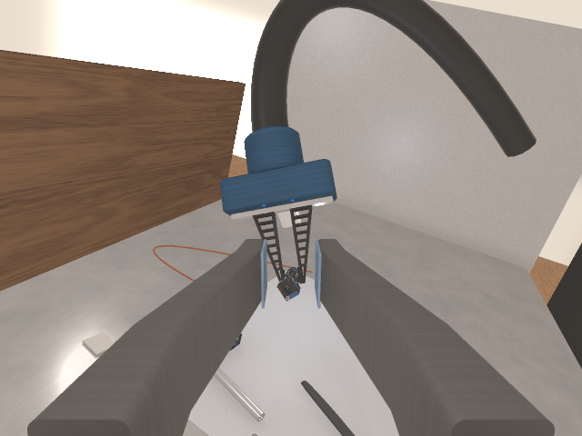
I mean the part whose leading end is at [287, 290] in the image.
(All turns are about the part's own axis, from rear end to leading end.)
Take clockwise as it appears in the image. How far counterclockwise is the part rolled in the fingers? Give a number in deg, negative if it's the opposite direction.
22
